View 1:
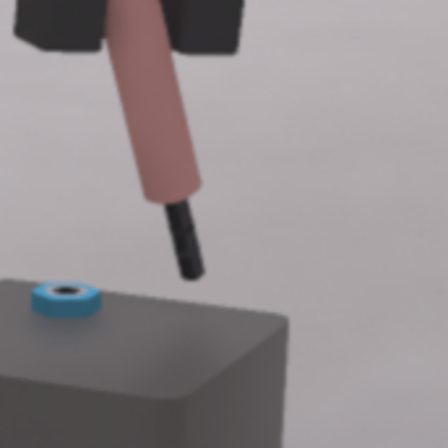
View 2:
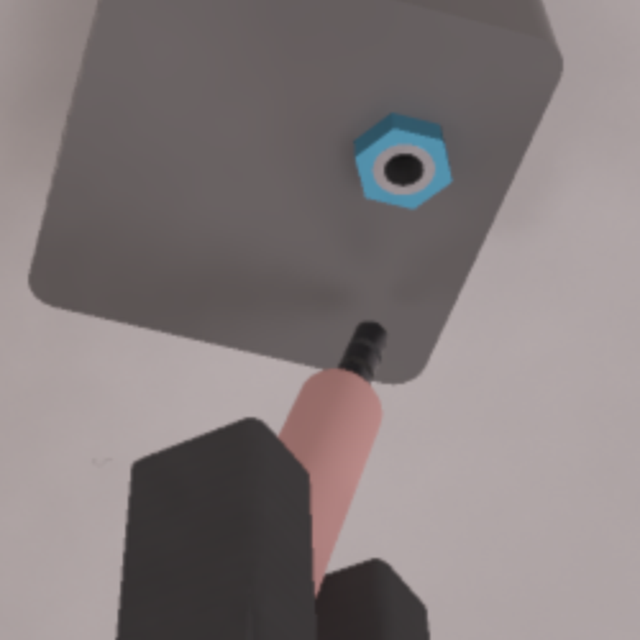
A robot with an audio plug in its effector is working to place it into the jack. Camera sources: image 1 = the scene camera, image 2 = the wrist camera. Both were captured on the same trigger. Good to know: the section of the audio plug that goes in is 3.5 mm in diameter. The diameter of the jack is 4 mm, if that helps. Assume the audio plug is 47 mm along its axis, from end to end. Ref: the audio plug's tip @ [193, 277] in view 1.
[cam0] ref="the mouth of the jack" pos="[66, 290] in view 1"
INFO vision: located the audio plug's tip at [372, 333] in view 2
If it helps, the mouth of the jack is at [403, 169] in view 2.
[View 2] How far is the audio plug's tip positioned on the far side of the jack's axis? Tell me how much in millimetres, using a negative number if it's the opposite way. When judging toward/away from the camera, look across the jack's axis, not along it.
+17
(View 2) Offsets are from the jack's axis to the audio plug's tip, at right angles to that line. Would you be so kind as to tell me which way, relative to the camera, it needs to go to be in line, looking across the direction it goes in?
Toward the camera
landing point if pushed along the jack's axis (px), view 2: [370, 309]
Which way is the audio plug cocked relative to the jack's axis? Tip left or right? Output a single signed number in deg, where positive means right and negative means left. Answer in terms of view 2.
+14
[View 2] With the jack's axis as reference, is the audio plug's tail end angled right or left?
left
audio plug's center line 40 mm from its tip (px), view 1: [130, 14]
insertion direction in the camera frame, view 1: [0.01, 0.94, 0.35]
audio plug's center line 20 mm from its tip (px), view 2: [324, 444]
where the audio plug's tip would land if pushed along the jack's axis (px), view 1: [192, 302]
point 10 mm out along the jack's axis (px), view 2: [412, 234]
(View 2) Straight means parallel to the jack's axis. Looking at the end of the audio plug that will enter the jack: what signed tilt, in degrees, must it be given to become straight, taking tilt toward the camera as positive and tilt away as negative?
15°
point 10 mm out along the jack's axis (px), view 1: [68, 221]
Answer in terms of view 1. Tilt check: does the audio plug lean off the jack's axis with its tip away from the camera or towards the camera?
away
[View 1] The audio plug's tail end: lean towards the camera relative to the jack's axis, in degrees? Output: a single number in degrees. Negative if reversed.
+15
